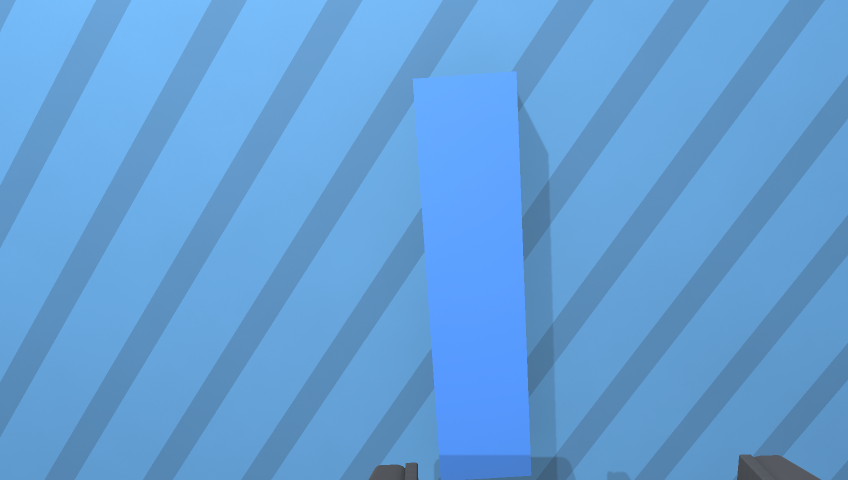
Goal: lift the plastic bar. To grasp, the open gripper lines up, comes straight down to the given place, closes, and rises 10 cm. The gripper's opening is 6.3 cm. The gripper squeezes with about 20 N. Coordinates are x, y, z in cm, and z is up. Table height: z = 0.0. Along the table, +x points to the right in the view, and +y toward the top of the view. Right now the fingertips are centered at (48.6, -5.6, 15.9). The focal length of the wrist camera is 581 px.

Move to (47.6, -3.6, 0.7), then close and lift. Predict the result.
It's held firmly, and lifts cleanly.

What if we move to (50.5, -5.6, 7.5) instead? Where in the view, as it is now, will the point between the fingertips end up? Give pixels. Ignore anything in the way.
(568, 330)

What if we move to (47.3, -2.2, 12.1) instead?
(491, 266)

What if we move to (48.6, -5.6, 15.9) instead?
(577, 475)
